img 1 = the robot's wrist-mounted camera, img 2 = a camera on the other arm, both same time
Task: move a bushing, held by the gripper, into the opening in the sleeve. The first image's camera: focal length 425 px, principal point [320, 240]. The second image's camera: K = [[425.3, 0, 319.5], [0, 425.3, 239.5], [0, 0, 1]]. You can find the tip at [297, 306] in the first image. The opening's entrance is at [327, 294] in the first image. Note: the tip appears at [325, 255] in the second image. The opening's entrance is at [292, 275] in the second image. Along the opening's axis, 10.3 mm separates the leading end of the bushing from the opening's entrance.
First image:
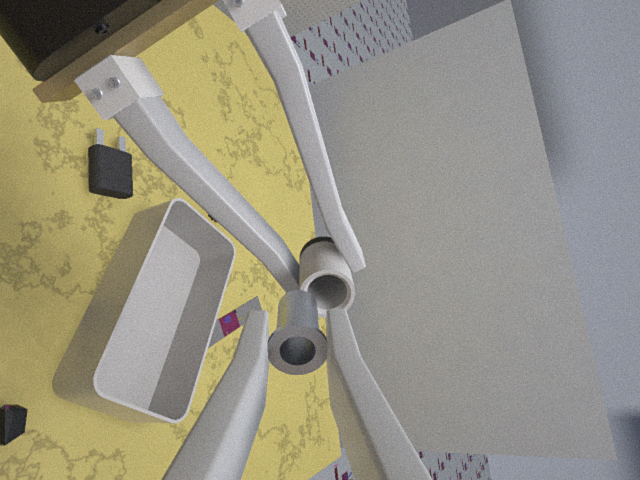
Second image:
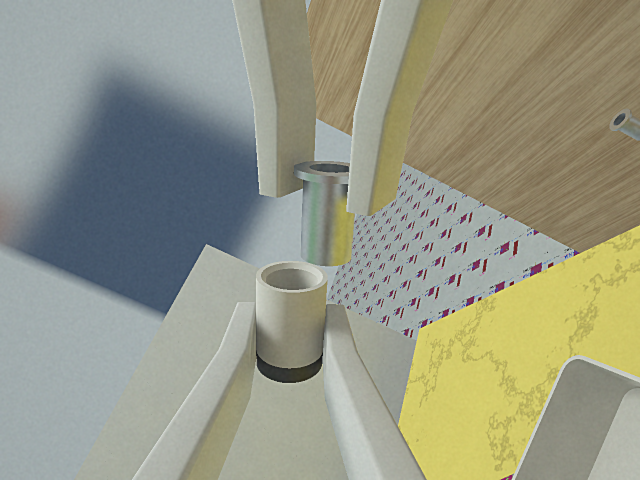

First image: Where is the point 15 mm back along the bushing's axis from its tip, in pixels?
[297, 330]

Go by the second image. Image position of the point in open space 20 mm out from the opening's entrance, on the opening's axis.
[293, 216]

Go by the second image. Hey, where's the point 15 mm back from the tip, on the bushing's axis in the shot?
[328, 208]

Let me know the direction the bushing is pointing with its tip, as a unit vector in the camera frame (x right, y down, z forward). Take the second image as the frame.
[-0.05, 0.93, 0.36]

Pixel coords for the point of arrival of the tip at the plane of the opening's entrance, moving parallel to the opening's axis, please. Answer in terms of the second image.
[324, 286]

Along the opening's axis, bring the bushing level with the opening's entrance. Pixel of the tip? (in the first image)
[297, 292]

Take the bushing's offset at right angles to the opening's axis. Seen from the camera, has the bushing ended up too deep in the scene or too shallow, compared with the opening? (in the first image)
Too shallow

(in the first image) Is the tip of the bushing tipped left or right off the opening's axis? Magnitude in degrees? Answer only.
0.0°

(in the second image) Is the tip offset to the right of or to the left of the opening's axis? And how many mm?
10.3 mm right

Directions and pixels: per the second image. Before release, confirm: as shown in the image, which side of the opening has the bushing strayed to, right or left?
Right
